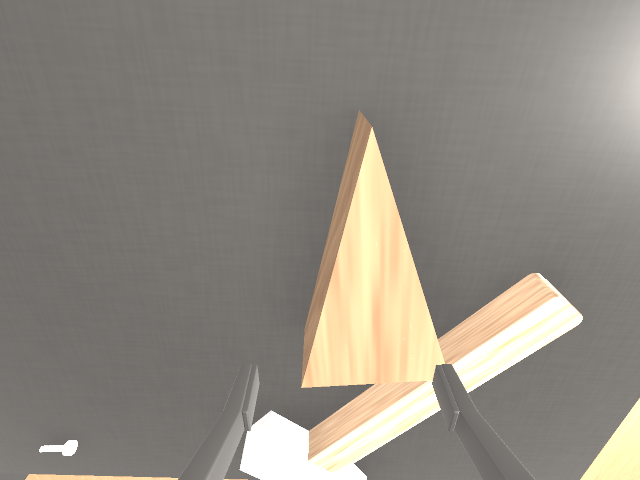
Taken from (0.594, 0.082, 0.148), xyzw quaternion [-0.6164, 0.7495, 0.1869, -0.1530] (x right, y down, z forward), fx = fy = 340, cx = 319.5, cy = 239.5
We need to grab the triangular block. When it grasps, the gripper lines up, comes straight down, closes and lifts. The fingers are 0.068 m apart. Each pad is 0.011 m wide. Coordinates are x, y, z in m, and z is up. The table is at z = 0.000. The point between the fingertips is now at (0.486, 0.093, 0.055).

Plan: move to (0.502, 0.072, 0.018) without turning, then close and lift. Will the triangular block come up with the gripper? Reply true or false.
true

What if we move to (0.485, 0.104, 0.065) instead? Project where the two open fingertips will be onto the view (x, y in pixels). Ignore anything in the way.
(228, 400) and (412, 400)

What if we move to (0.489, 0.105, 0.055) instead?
(228, 372) and (403, 372)

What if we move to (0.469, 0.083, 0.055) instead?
(294, 398) and (461, 398)
